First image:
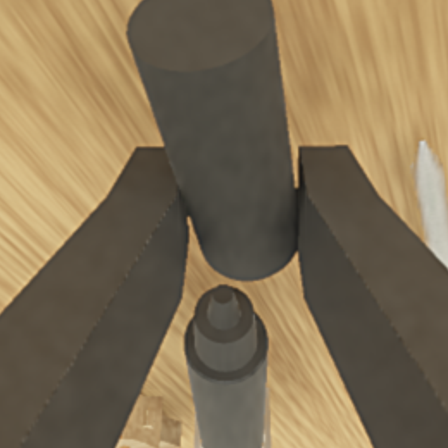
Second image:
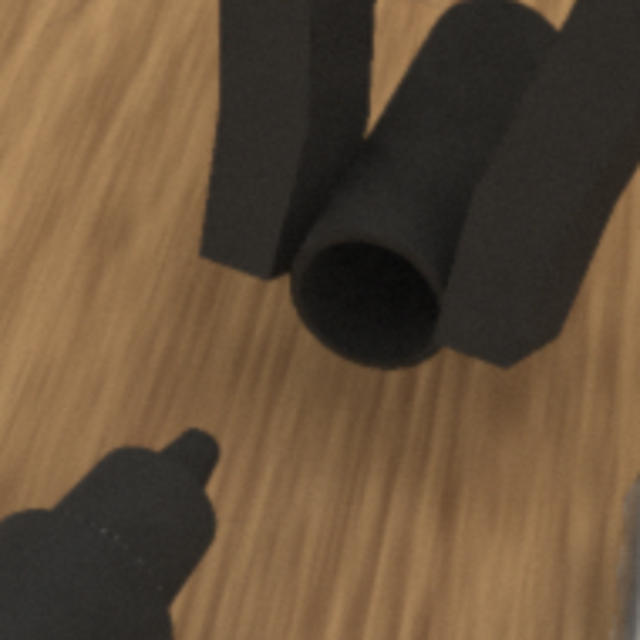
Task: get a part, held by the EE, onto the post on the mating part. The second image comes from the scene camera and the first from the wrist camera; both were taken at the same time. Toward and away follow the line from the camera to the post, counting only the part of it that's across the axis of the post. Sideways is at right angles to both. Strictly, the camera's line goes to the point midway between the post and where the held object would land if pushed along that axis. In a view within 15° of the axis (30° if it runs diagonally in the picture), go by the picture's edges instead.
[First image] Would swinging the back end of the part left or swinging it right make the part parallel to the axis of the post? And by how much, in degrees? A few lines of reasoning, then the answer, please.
Leading end at (249, 235)
50 mm back along its center line: (199, 18)
If it were straight, that would be at (250, 14)
The difference has a component of 51.0 px left
At about 8.3 px/mm, that's 51.0 / 8.3 = 6.1 mm
Its back end leans asin(6.1 / 50) = 7° that way, so its leading end points right
Final answer: Right, 7°
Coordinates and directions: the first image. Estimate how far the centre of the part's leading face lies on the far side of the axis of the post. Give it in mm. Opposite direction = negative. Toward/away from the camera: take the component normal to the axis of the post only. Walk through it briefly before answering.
The first image: leading end at (249, 235), post at (222, 293)
The second image: leading end at (369, 302), post at (201, 446)
Let g be the gap along the axis, d the offset away from the first image's camera, and s the offset to the right in the first image
s ≈ 5.5 mm
In the first image it looks 9.6 mm out along the axis: 0.45 g + 0.89 d - 0.04 s = 9.6
In the second image it looks 22.8 mm out along the axis: 0.74 g - 0.61 d + 0.27 s = 22.8
Solving: g = 26.8 mm, d = -2.5 mm
Final answer: -2.5
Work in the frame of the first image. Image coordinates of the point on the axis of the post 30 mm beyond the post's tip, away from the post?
(217, 214)
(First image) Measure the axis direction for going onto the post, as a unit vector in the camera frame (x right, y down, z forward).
[0.03, 0.68, 0.73]
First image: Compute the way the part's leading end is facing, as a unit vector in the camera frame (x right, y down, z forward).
[0.15, 0.67, 0.73]
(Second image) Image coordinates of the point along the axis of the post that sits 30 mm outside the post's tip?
(333, 283)
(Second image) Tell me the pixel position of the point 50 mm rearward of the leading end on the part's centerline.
(499, 61)
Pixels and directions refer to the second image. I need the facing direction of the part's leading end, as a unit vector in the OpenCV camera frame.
[-0.33, 0.52, -0.79]
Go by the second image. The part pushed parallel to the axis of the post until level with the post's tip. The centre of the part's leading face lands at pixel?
(253, 450)
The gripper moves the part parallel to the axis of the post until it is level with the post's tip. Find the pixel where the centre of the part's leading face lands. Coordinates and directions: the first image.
(249, 303)
